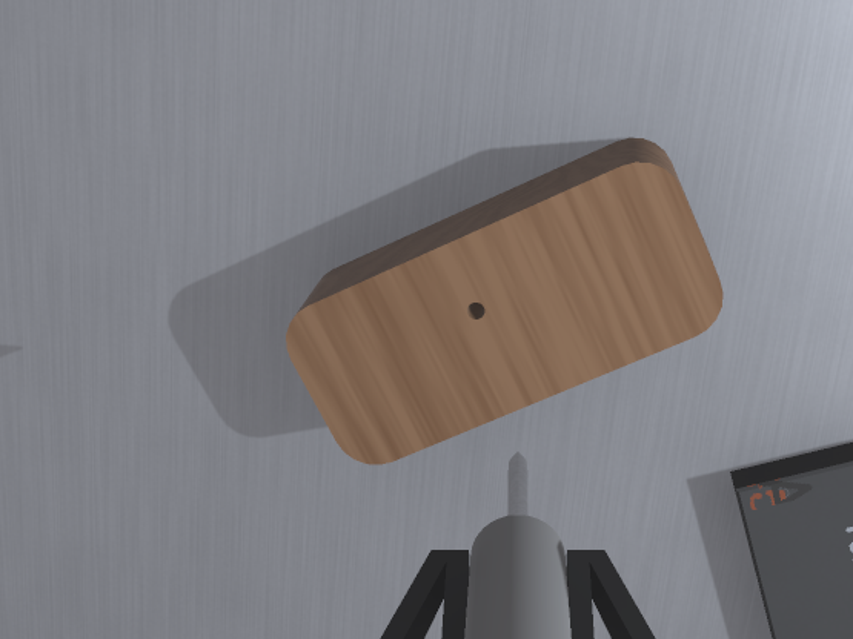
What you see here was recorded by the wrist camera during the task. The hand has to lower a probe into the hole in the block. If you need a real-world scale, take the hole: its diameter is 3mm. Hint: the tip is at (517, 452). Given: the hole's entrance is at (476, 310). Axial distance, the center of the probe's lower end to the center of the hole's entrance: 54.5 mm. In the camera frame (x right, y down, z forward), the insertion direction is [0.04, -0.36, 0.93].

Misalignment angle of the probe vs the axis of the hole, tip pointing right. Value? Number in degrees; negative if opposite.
-2.5

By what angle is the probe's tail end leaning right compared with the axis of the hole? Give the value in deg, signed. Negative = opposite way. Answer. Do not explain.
+2.5

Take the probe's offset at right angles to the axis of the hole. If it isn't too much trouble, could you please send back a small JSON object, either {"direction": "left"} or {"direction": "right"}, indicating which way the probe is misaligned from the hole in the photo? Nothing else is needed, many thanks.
{"direction": "right"}

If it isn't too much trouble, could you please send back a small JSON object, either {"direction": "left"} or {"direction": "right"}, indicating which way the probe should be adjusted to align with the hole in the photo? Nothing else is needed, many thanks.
{"direction": "left"}

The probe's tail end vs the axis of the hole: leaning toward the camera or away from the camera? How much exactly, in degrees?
toward, 0.5°

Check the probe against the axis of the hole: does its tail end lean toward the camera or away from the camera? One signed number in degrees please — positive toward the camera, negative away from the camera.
+0.5
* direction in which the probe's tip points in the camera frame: [0.00, -0.36, 0.93]
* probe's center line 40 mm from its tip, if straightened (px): (499, 621)
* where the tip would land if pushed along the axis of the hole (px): (532, 320)
